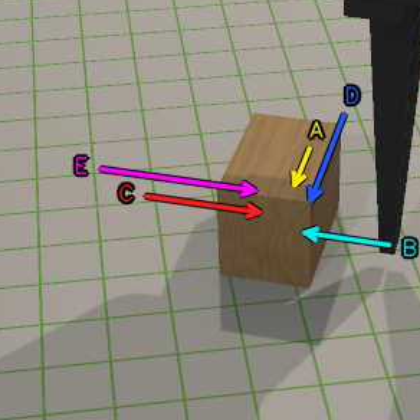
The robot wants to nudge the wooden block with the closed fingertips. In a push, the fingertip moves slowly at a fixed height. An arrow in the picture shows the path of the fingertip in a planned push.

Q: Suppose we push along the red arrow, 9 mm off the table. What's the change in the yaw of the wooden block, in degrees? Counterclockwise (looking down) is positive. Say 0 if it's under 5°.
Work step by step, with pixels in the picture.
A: The push goes from [146, 196] to [259, 212].
In the picture, it goes mostly right.
The center of mass is at [281, 198]. Projected to the push's height, it's at [281, 216].
The push's line passes through the center of mass.
Pushing right, through the center of mass, slides it with almost no turn.
Answer: 0
